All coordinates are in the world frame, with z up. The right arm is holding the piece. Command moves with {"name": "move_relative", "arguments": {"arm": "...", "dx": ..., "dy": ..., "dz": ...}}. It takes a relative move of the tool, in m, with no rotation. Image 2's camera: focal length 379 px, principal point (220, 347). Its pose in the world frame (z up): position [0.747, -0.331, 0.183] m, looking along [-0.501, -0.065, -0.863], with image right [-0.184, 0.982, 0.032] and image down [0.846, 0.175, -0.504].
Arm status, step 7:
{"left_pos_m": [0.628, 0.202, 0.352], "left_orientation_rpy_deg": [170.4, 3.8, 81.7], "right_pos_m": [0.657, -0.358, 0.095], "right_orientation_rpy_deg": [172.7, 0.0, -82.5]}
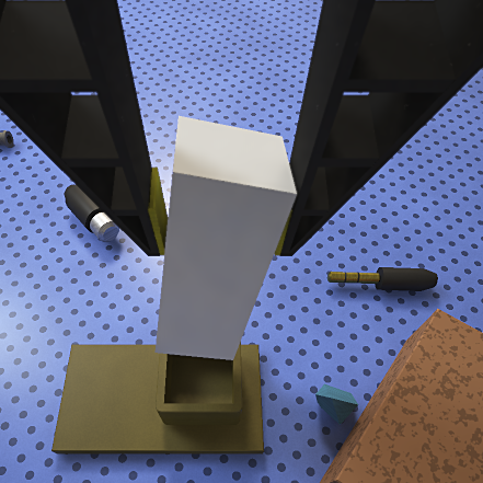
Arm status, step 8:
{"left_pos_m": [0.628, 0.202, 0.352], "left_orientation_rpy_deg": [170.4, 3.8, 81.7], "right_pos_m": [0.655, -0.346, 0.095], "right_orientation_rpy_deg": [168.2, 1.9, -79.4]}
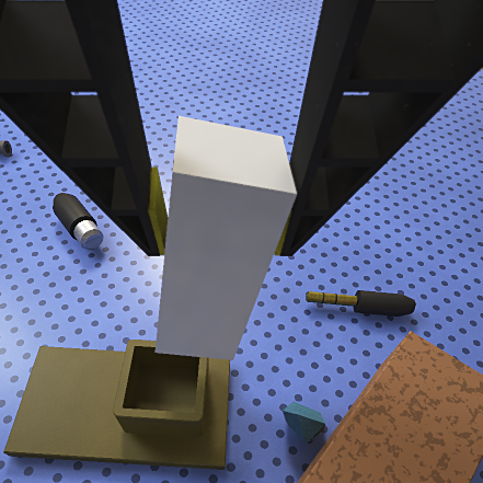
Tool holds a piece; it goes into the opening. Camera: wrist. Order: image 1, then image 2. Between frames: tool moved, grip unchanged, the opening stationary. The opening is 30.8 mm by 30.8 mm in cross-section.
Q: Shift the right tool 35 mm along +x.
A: {"name": "move_relative", "arguments": {"arm": "right", "dx": 0.035, "dy": 0.000, "dz": 0.000}}

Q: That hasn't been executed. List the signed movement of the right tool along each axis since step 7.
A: [-0.002, 0.012, 0.000]
